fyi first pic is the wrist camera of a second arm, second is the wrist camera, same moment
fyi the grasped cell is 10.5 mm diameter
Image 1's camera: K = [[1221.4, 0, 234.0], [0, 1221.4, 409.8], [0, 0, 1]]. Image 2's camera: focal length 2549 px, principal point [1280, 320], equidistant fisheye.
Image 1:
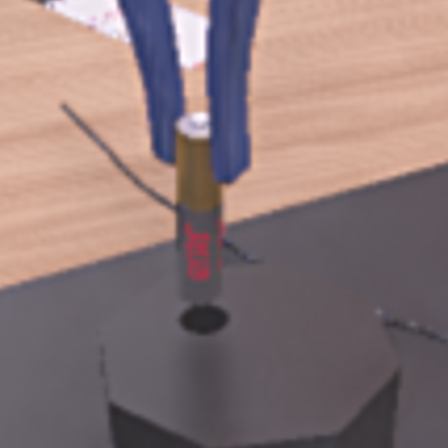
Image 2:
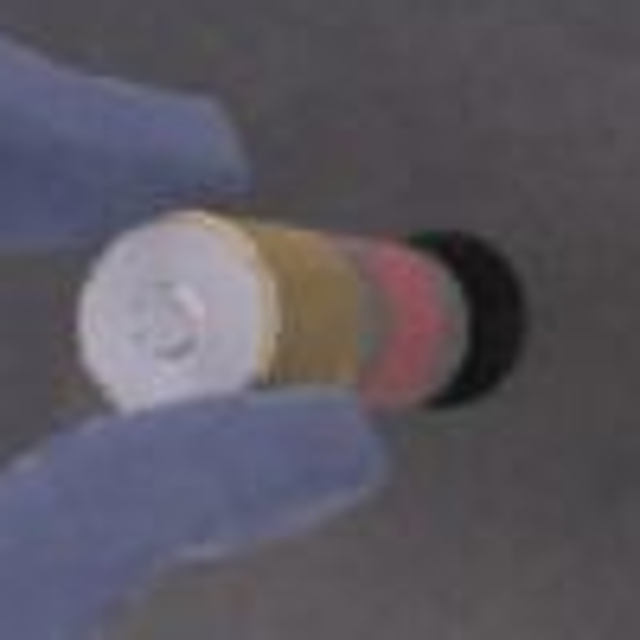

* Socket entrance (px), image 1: [204, 319]
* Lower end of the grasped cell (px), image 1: [199, 292]
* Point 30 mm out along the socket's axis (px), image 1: [200, 211]
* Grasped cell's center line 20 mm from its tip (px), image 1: [199, 220]
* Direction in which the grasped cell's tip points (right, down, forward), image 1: [-0.02, 0.74, 0.67]
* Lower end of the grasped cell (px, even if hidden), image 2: [391, 326]
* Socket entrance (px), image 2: [441, 320]
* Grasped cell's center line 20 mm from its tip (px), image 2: [307, 324]
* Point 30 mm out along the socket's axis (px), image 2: [315, 299]
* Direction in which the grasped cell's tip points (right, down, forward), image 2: [-0.10, 0.01, 0.99]
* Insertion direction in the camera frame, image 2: [-0.09, 0.04, 1.00]
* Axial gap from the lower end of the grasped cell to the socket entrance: 8.6 mm
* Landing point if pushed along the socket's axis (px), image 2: [423, 331]
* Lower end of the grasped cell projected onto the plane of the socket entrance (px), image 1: [200, 322]

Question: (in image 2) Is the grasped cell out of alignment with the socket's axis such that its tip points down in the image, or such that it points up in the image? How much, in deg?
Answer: 2° up

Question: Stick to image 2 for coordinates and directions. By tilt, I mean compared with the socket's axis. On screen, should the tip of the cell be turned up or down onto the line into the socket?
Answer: down

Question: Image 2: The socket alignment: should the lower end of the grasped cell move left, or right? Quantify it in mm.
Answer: 1.2 mm right

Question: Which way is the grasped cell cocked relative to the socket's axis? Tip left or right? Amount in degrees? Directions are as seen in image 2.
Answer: 1° left

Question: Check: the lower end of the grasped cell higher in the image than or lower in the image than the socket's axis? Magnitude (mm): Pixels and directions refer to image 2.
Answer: 0.8 mm lower
